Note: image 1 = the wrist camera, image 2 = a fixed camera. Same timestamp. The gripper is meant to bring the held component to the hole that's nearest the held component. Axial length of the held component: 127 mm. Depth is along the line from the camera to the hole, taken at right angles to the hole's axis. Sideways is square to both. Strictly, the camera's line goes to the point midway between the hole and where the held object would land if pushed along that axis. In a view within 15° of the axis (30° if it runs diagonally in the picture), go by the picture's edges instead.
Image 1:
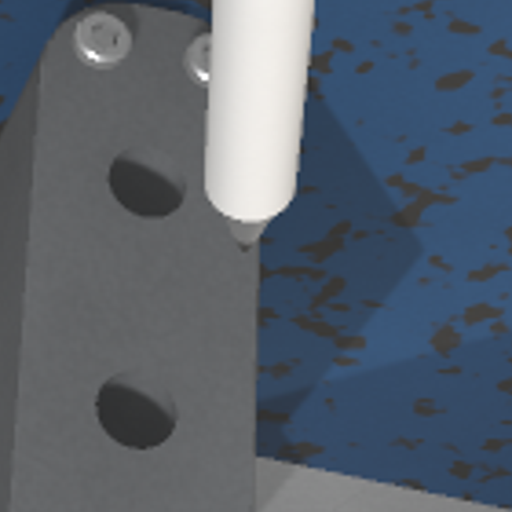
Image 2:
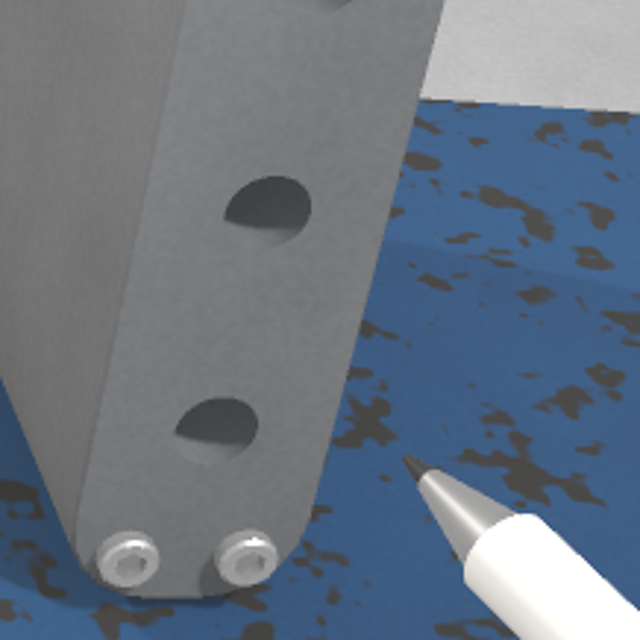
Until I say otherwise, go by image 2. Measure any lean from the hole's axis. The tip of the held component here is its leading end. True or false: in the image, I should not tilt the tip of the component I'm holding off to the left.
True
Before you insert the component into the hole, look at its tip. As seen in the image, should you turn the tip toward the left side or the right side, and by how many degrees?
The right side, 13.1 degrees
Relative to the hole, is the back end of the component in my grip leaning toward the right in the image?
Yes
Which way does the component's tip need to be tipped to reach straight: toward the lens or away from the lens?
Away from the lens, by 8.7°.
